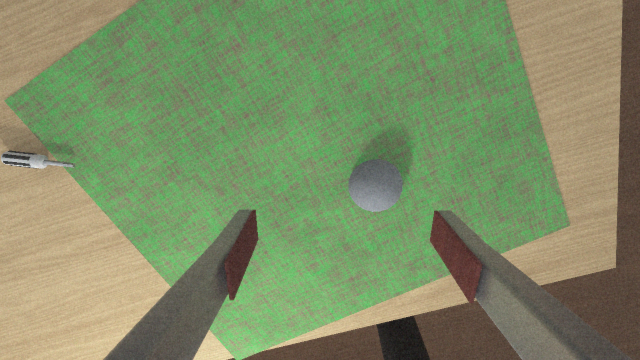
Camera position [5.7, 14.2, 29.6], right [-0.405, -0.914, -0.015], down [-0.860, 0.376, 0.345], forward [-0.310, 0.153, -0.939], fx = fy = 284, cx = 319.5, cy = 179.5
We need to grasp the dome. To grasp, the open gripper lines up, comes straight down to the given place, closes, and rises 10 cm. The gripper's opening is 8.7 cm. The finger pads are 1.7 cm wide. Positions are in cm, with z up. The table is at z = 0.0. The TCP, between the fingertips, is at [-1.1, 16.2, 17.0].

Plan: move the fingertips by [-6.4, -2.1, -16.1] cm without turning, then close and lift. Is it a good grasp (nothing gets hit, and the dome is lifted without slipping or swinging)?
Yes
